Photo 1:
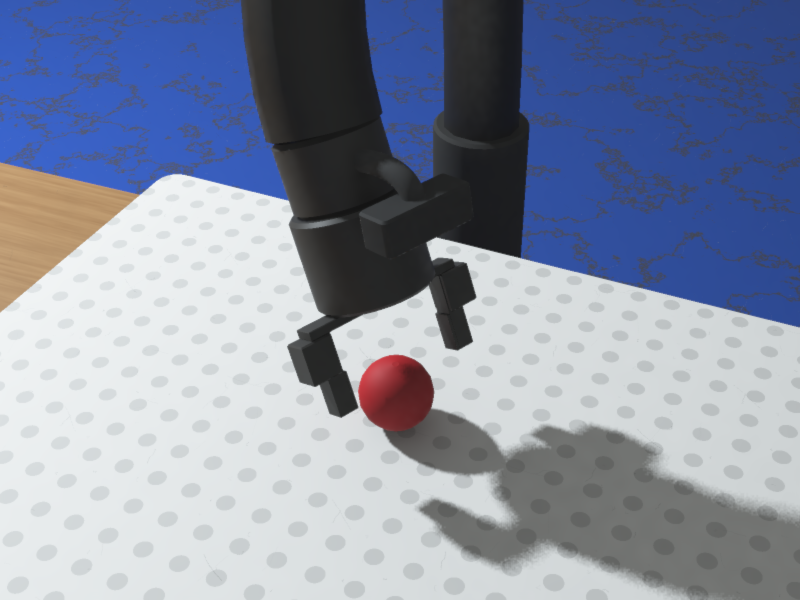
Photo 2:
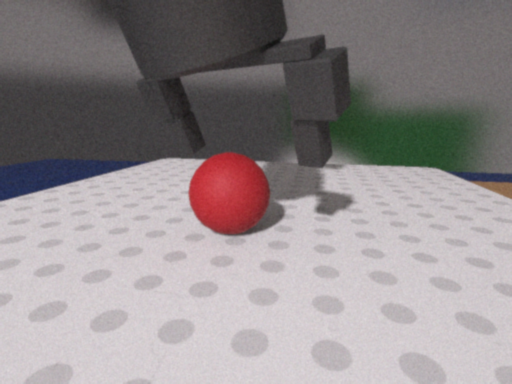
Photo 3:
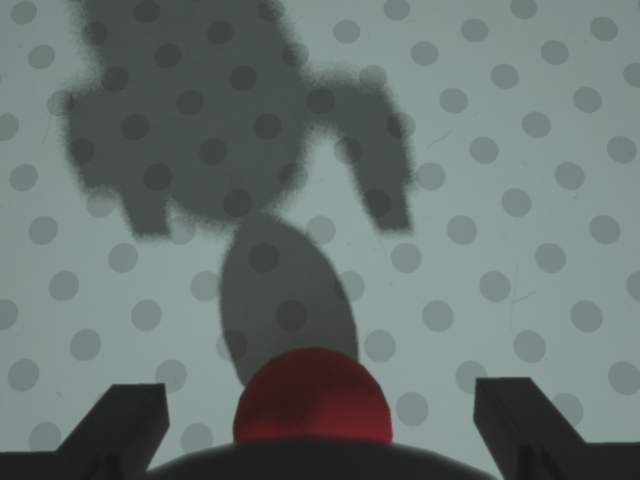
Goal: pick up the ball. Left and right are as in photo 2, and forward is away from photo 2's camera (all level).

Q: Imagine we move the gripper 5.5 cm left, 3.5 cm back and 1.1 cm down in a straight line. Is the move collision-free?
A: Yes.
